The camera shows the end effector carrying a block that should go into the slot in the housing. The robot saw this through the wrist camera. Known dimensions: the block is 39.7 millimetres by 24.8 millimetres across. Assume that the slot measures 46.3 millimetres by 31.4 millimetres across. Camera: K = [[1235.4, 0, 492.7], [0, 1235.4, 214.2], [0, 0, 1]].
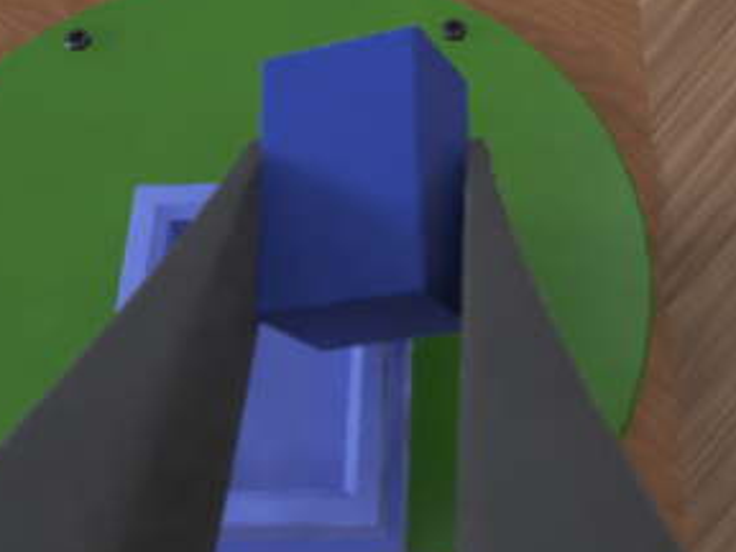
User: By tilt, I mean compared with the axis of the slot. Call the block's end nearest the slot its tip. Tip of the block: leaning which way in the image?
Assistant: Right
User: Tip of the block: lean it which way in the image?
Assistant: Left
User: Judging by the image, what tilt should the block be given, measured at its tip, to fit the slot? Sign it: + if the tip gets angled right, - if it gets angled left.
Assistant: -21.1°
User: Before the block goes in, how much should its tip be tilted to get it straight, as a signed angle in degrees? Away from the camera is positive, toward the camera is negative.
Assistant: -3.6°
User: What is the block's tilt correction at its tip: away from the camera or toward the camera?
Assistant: The tip needs 3.6° toward the camera.
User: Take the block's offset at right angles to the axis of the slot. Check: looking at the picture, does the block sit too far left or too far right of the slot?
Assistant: Too far right
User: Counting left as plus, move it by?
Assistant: 27.1 mm
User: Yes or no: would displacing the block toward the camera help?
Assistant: Yes
